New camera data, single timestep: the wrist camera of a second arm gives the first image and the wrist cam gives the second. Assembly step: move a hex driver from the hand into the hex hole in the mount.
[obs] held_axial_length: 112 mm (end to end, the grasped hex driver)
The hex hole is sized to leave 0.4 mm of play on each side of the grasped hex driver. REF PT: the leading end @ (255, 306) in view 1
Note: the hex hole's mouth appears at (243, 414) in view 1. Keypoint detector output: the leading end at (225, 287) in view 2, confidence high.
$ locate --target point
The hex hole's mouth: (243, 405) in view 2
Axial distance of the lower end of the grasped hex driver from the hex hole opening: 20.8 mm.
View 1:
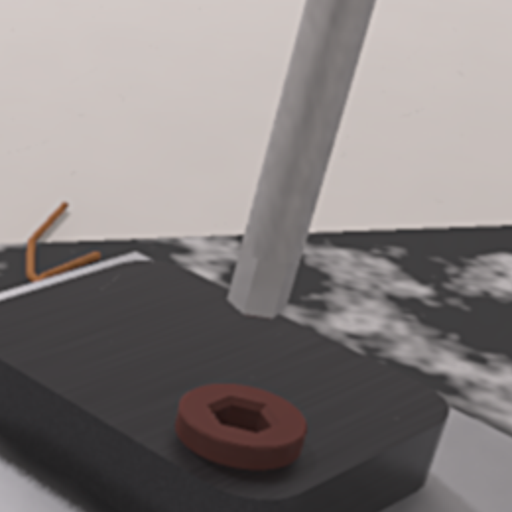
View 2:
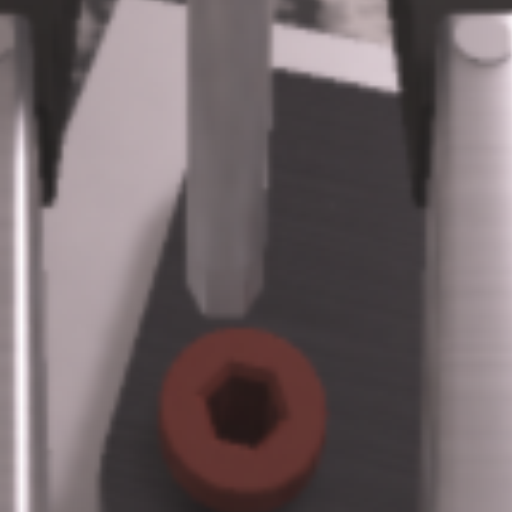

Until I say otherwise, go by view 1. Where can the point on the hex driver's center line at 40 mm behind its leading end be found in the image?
(324, 59)
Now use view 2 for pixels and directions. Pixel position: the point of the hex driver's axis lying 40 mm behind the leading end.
(229, 57)
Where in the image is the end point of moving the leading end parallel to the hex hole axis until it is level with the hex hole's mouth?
(217, 396)
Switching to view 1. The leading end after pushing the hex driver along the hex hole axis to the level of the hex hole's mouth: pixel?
(228, 418)
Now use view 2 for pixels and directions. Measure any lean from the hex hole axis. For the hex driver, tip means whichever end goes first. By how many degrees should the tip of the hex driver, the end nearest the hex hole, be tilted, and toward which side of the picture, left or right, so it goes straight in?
2° to the left
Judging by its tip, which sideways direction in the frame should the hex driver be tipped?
Left
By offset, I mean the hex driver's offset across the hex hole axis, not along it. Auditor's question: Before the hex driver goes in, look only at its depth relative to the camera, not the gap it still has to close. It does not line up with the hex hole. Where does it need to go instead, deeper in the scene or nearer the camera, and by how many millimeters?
Nearer the camera, 1 mm
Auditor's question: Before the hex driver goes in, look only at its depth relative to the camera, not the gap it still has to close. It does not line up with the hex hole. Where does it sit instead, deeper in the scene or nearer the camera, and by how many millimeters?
Deeper in the scene, 1 mm
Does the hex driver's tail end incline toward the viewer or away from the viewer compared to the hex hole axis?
toward
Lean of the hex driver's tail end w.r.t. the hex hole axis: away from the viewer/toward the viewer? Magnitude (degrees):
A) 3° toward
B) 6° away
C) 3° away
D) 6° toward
A
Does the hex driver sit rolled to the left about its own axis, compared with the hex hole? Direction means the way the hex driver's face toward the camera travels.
no
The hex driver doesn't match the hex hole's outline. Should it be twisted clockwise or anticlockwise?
clockwise
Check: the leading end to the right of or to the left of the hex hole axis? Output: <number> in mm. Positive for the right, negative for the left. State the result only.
-3
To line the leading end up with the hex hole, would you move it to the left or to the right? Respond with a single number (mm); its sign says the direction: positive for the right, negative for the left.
3
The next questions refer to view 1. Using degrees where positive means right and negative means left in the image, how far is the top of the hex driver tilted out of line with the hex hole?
2°
